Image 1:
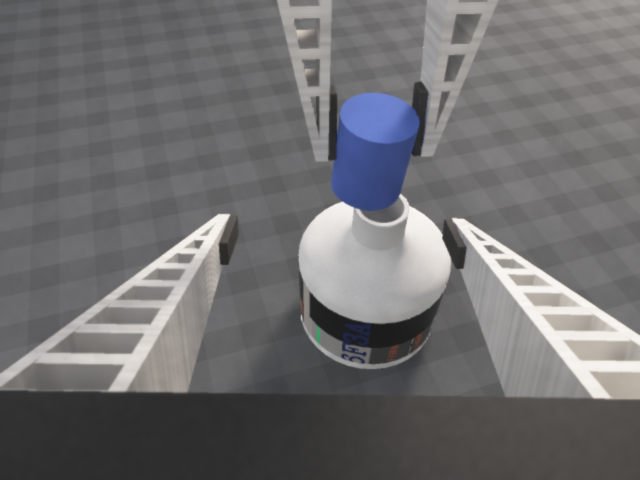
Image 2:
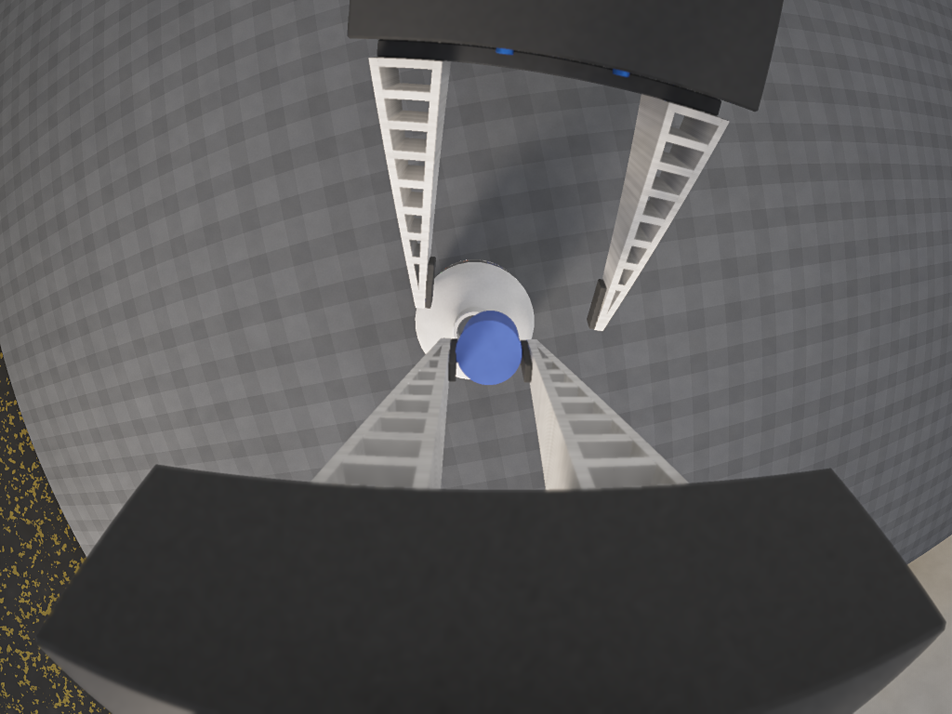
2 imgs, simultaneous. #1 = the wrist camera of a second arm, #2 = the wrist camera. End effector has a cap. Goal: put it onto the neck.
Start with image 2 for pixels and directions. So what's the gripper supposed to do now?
Swing the cap's rear end 3.6 degrees to the right, pivoting on its leading end. Move the cap 6.0 mm to the left. Then guide it straight on.

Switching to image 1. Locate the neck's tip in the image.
(381, 206)

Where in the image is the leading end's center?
(365, 185)

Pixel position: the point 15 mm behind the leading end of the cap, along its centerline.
(373, 148)

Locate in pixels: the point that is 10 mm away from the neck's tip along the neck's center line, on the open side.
(384, 183)

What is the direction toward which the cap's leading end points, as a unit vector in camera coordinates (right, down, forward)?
[-0.09, 0.63, 0.77]

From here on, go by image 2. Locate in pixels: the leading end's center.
(490, 338)

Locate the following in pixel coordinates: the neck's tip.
(475, 333)

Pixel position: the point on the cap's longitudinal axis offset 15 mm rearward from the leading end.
(489, 346)

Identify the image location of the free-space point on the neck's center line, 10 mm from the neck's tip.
(475, 338)

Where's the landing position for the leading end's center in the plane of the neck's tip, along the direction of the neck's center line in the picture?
(489, 333)

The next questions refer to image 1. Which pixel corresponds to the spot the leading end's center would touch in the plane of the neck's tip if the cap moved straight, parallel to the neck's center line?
(363, 207)

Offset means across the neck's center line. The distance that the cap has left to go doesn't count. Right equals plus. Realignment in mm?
5.8 mm
